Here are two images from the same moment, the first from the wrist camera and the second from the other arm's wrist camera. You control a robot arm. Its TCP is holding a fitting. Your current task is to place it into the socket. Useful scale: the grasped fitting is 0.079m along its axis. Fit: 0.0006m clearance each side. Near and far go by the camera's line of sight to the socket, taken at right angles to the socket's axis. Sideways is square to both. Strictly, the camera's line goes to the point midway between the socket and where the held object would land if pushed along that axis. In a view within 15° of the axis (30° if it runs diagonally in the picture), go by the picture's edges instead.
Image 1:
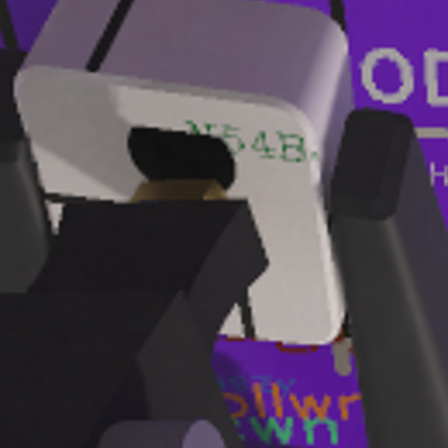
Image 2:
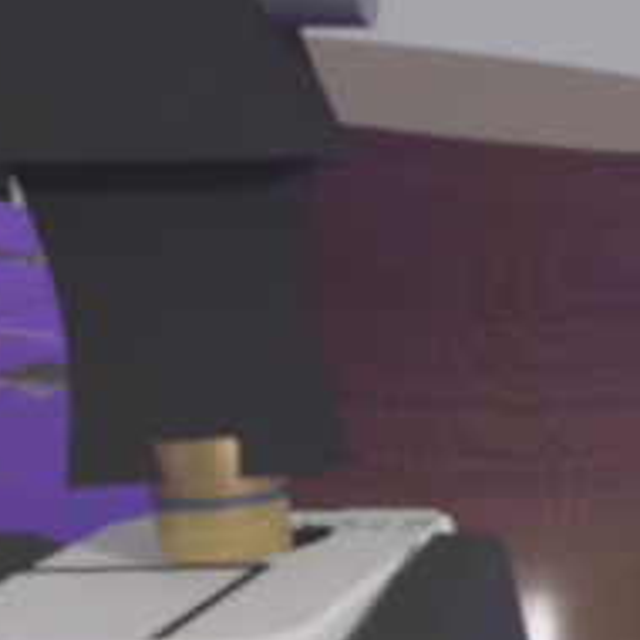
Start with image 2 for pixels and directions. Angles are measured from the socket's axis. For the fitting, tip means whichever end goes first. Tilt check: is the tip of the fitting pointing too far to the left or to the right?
left
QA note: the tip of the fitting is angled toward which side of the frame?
Left
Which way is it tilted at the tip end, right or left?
left
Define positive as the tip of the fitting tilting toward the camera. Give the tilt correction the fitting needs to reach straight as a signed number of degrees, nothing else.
-6
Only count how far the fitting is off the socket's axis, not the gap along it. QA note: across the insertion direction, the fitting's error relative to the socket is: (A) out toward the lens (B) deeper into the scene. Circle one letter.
A
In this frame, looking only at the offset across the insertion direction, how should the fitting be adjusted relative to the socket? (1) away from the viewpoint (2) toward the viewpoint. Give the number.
1
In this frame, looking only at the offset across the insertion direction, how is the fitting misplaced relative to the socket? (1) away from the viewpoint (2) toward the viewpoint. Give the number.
2
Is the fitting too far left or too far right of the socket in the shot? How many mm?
Left, 2.6 mm
